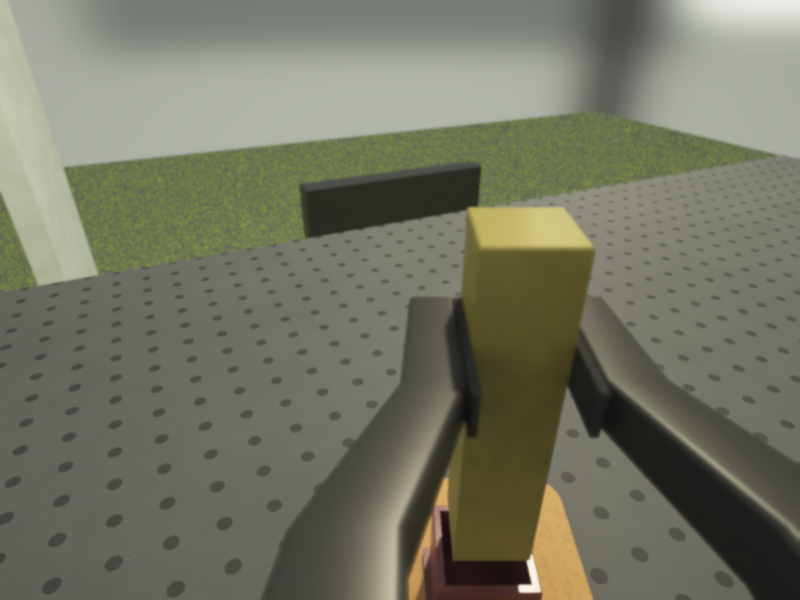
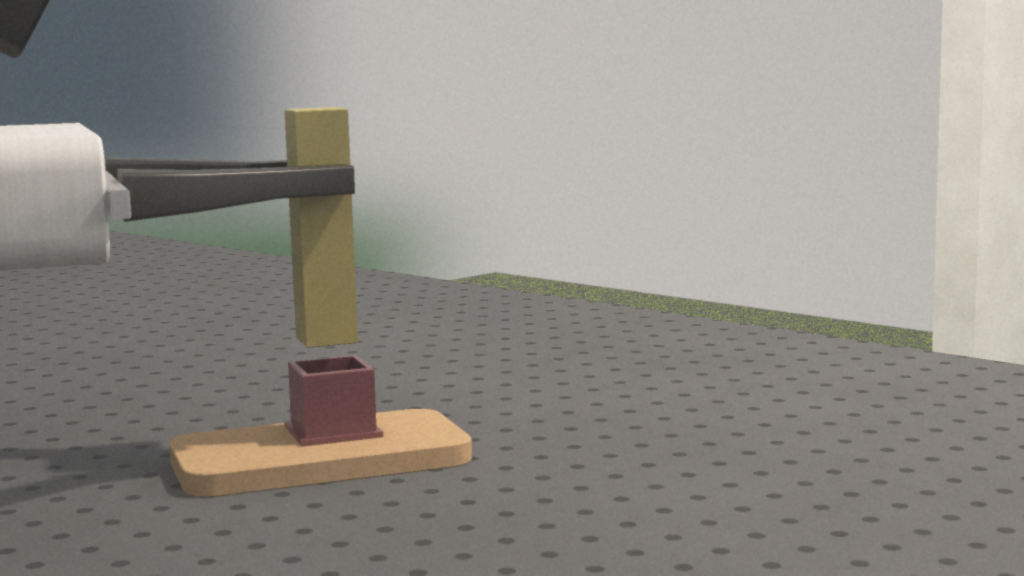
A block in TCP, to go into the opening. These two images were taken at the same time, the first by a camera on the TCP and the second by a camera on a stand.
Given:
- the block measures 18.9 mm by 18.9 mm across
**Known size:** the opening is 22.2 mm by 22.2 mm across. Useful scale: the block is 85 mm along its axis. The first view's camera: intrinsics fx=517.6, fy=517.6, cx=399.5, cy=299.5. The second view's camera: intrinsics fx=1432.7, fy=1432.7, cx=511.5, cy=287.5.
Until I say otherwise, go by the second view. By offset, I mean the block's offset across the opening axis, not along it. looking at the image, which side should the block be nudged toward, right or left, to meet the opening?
right
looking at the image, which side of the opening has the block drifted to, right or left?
left
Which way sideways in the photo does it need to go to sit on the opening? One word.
right
